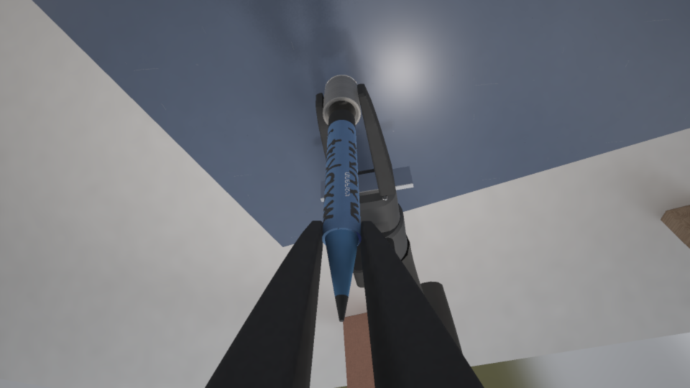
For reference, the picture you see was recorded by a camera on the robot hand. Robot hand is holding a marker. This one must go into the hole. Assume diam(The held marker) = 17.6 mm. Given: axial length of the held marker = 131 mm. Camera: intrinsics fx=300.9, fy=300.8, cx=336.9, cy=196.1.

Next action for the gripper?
It's lined up and straight, so push it straight in.
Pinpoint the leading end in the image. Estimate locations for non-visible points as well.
(341, 120)
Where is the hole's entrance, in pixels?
(341, 114)
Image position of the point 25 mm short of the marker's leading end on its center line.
(341, 143)
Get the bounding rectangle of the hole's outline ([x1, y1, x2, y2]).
[327, 102, 355, 126]
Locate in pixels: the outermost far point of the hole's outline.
(341, 126)
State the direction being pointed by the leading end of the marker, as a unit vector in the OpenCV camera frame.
[0.01, -0.73, 0.68]
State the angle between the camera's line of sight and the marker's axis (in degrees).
33°
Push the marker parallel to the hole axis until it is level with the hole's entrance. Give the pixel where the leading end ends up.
(341, 114)
